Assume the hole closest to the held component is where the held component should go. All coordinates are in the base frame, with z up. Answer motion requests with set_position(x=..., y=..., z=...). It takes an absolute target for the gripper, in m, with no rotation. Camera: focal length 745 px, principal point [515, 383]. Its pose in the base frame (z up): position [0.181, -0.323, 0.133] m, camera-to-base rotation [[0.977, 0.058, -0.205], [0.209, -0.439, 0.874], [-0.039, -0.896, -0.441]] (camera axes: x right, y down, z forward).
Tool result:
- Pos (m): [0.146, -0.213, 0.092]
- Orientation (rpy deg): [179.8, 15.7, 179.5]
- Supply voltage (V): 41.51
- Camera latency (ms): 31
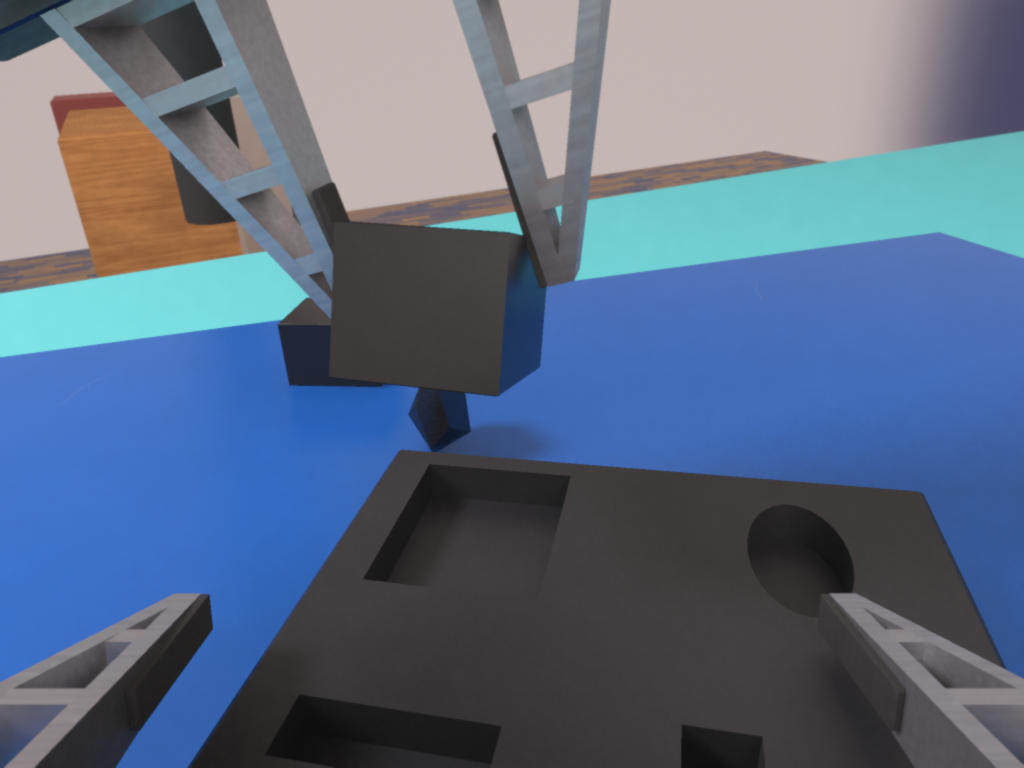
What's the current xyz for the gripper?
[0.146, -0.213, 0.092]
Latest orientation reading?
[179.8, 15.7, 179.5]
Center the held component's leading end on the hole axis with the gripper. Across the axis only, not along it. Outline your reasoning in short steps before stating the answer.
Now at [0.146, -0.213, 0.092]
Move by [0.000, 0.012, 0.000]
x: 0.146 + 0.000 = 0.146
y: -0.213 + 0.012 = -0.201
z: 0.092 + 0.000 = 0.092
Final answer: set_position(x=0.146, y=-0.201, z=0.092)
